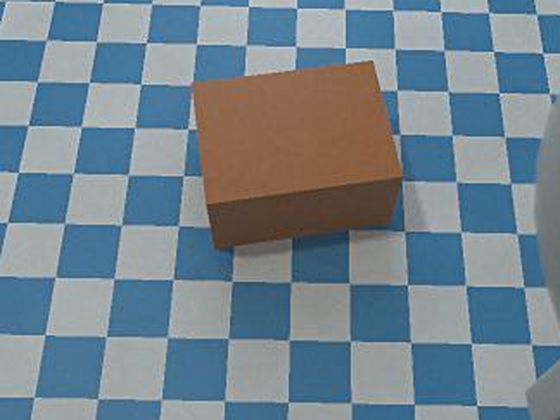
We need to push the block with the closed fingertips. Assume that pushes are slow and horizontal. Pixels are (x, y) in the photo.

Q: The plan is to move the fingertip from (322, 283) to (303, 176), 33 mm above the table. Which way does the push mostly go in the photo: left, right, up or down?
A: up

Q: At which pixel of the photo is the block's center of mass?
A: (293, 155)

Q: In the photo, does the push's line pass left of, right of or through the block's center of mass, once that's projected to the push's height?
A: Through it

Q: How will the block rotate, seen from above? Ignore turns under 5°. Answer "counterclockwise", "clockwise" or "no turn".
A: no turn
